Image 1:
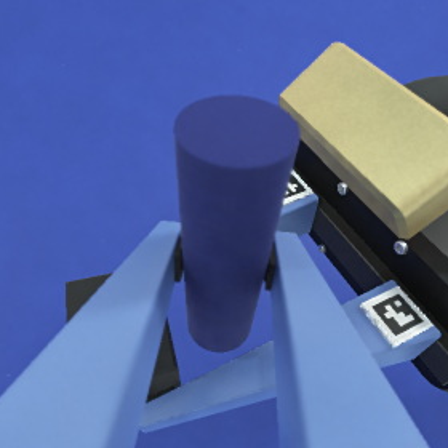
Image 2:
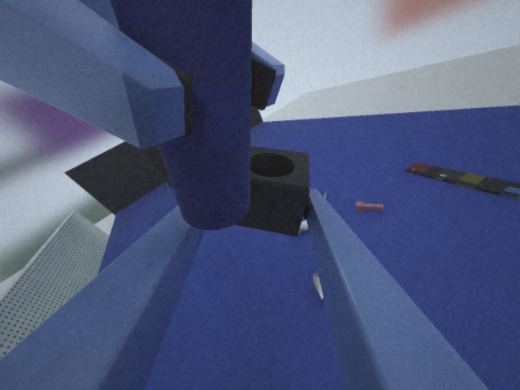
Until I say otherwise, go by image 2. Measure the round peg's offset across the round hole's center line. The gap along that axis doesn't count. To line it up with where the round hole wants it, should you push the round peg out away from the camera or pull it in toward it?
Push out

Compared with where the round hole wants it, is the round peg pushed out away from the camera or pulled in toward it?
Pulled in

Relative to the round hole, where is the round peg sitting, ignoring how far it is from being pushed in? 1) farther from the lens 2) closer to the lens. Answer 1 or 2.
2

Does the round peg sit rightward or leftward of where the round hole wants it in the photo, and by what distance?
Leftward, 19.4 mm

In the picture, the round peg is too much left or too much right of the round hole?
Too much left

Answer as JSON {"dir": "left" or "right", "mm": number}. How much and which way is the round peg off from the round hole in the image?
{"dir": "left", "mm": 19.4}
